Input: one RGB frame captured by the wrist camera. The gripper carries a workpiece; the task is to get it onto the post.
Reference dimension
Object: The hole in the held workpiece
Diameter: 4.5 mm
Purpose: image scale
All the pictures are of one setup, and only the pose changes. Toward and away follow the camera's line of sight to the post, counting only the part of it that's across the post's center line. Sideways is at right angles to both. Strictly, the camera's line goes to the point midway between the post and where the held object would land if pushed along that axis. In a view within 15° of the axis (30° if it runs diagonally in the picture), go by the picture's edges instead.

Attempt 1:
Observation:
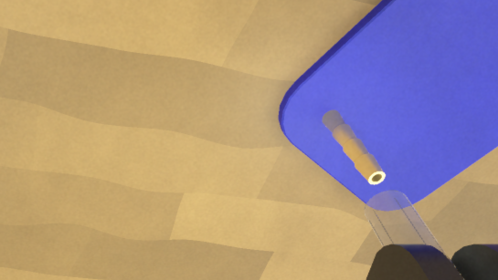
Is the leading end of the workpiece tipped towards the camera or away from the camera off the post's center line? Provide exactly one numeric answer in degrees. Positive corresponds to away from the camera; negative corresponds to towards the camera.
6
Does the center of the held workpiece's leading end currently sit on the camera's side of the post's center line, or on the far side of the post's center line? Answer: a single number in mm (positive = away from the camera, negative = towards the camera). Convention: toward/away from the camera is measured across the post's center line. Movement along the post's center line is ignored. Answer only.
2.1
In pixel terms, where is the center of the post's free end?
[376, 178]
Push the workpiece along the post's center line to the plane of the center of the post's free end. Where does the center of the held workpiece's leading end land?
[372, 189]
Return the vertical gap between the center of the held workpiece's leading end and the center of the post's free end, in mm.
5.2 mm

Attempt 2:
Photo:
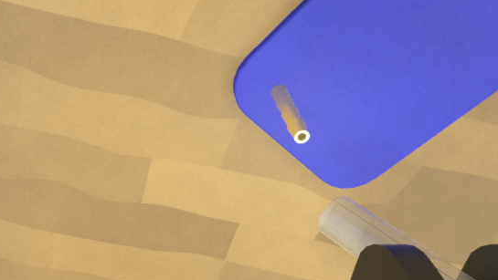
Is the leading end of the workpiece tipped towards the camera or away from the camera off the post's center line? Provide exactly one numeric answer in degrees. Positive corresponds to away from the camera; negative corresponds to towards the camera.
-18
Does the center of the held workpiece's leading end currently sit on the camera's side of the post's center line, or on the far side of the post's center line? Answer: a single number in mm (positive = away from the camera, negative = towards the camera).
1.8
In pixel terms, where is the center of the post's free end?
[301, 136]
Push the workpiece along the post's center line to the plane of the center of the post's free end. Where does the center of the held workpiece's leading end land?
[299, 145]
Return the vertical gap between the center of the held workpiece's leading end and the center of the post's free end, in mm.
24.7 mm
